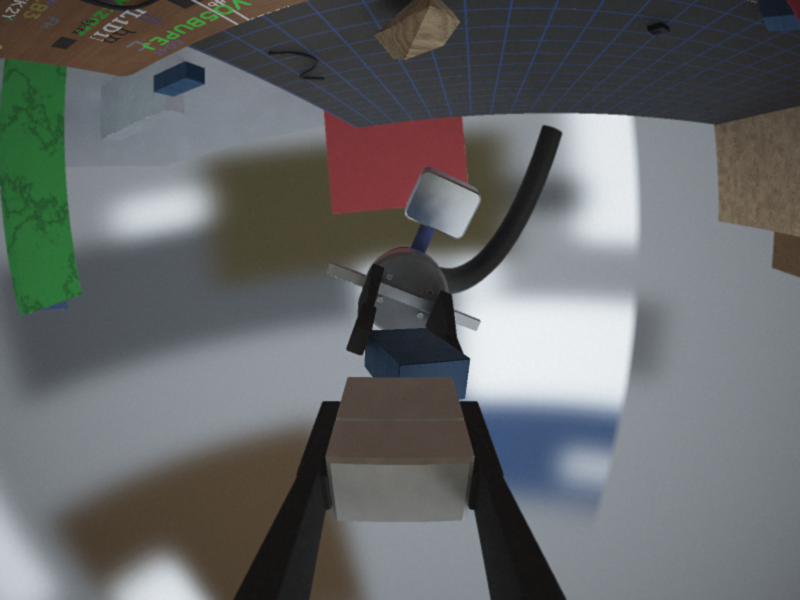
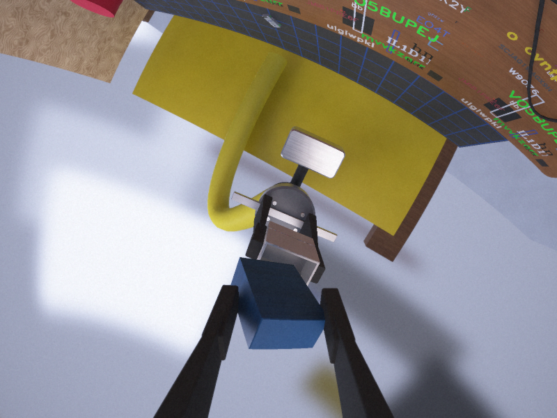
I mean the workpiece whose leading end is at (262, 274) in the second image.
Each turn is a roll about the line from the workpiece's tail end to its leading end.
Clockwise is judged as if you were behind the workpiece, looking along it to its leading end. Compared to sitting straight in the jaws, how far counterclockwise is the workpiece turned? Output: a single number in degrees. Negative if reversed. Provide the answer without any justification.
-19

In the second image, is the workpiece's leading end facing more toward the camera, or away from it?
away

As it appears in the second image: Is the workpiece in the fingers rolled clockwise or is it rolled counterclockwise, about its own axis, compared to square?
clockwise

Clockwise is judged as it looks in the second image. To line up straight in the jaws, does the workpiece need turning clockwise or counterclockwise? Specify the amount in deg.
counterclockwise, 19°
